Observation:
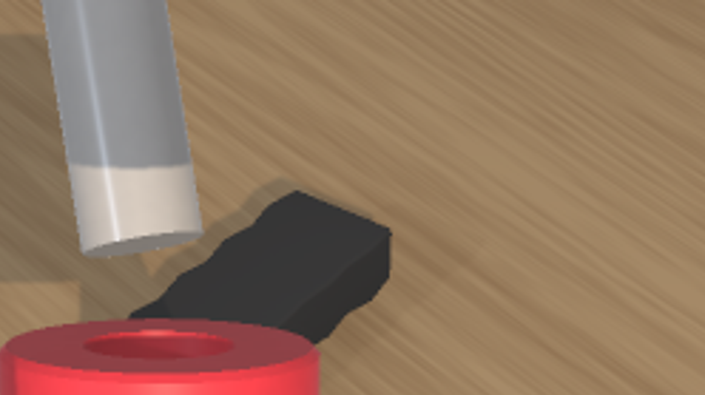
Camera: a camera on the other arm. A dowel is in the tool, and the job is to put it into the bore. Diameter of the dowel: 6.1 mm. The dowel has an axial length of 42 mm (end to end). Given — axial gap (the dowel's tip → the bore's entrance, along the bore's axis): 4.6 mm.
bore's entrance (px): [158, 344]
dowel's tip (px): [142, 244]
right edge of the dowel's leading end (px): [203, 234]
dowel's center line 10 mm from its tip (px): [110, 42]
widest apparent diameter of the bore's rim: 154 px
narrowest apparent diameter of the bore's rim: 28 px
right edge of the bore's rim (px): [236, 345]
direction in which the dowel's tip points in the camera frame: [0.16, 0.98, 0.07]
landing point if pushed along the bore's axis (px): [142, 337]
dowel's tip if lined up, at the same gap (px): [159, 250]
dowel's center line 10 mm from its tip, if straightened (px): [143, 35]
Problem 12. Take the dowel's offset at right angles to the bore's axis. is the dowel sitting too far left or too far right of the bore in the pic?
too far left
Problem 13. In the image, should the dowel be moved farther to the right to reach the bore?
Yes
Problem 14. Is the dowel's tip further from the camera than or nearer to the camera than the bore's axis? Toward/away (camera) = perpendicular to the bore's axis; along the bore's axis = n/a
further
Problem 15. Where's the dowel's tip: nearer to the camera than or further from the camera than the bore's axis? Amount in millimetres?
2.2 mm further
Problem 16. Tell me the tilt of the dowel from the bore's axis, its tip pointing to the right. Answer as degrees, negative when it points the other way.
9
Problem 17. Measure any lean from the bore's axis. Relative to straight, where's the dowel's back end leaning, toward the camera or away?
It's leaning away from the camera.
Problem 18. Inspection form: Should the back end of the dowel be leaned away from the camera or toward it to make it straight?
The back end should be leaned 15° toward the camera.
